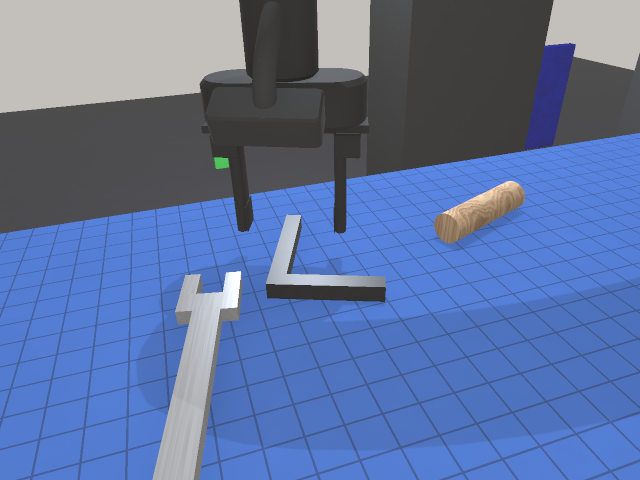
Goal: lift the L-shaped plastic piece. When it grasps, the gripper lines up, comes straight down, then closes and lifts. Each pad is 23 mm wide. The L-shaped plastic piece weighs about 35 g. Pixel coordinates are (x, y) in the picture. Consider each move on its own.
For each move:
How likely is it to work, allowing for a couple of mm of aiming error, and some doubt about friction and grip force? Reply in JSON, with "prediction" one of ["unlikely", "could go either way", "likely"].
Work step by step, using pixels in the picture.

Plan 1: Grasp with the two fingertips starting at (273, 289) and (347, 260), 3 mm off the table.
Way in: a finger hits the L-shaped plastic piece at (268, 274).
Answer: {"prediction": "unlikely"}

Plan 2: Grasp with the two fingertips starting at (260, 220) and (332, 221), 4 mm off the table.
Way in: clear.
The fingers overlap it by 10 mm from their tips.
Width at the pads: 13 mm
Once gripped, the pads press on it head-on.
Weight: about 35 g
Center of mass: (304, 265), 78 mm horizontally from the middle of where it's gripped
The pads can hold that.
Answer: {"prediction": "likely"}

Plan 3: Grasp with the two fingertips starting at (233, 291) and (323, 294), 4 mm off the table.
Way in: a finger hits the L-shaped plastic piece at (323, 286).
Answer: {"prediction": "unlikely"}
